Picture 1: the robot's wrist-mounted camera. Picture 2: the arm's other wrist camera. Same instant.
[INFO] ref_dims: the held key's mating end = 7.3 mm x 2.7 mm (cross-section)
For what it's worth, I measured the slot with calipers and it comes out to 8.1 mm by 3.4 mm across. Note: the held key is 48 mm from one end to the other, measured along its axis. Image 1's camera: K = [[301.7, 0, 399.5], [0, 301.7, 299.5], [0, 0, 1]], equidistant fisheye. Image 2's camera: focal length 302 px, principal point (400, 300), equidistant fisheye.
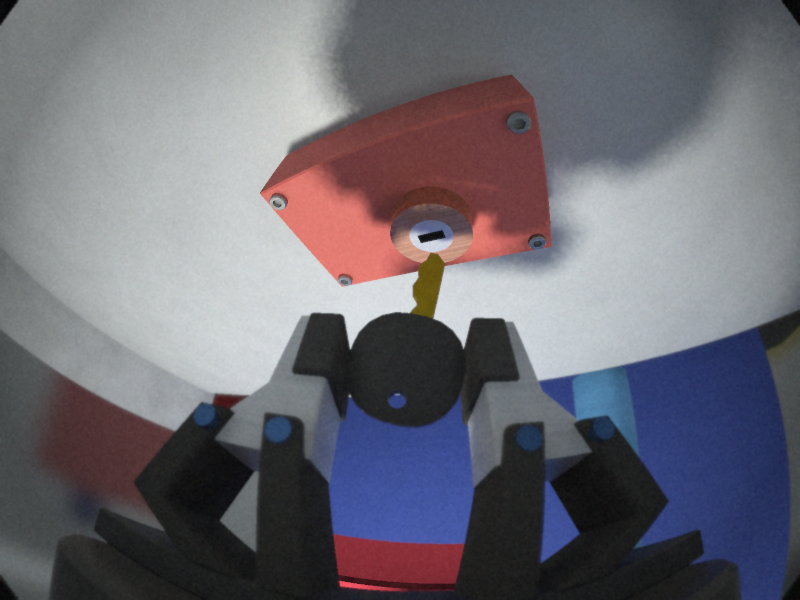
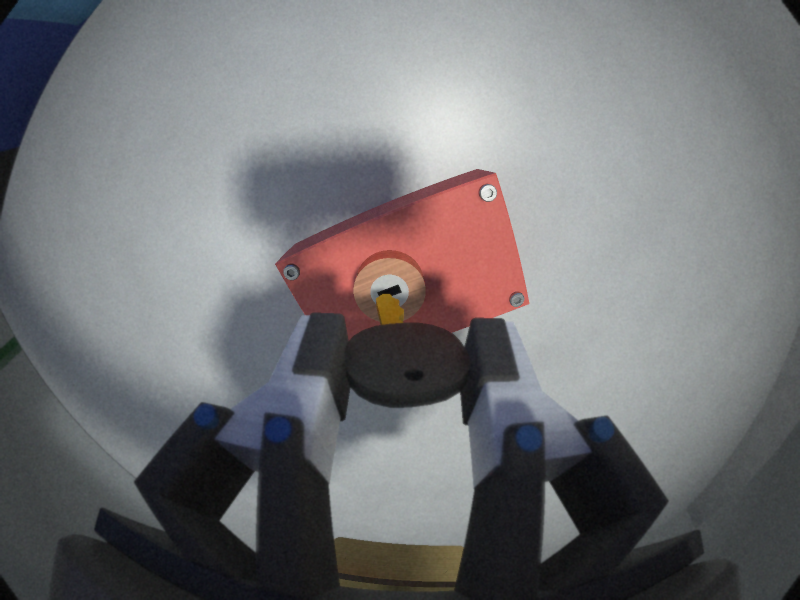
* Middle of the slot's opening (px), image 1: (431, 236)
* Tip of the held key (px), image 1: (433, 256)
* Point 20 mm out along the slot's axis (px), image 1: (429, 289)
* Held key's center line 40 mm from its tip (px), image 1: (400, 390)
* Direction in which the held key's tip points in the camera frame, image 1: [0.24, -0.83, 0.50]
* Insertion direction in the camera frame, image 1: [0.09, -0.82, 0.56]
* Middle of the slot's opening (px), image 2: (389, 292)
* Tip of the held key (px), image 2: (386, 297)
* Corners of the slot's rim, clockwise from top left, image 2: (376, 292), (398, 284), (402, 292), (380, 300)
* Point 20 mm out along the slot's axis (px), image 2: (388, 322)
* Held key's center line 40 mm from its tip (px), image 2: (411, 373)
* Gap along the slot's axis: 6.7 mm
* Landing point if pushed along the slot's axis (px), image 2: (386, 288)
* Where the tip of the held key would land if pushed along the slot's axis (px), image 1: (434, 240)
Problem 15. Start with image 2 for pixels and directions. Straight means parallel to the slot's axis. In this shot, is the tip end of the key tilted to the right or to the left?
It's tilted to the left.
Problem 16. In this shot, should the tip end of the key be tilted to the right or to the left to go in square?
It should be tilted to the right.
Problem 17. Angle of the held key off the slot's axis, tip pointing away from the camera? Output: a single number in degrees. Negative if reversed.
4
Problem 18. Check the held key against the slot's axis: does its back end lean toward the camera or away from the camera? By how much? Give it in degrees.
Toward, 4°
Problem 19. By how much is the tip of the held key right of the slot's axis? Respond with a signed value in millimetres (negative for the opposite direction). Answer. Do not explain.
-1.0
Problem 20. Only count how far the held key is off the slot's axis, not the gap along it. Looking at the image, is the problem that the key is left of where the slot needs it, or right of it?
It's left of it.
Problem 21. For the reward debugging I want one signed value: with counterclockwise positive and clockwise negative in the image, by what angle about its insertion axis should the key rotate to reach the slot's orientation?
23°
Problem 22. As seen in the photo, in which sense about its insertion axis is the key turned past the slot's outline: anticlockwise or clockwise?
clockwise
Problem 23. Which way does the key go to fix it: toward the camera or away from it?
Away from the camera, 1.3 mm.
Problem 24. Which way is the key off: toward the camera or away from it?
Toward the camera, 1.3 mm.
